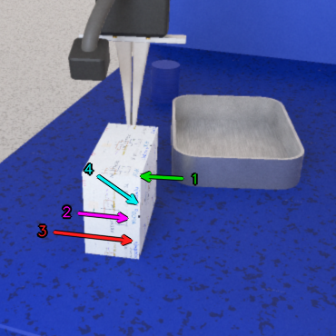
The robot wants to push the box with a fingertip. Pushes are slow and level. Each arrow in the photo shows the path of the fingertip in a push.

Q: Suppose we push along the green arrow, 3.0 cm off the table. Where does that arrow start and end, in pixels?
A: From (182, 178) to (142, 176)

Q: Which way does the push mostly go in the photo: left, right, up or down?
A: left

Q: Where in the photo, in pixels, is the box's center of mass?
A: (123, 187)

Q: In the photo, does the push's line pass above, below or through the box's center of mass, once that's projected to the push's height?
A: Above it

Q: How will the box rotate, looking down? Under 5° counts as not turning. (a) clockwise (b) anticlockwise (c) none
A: b
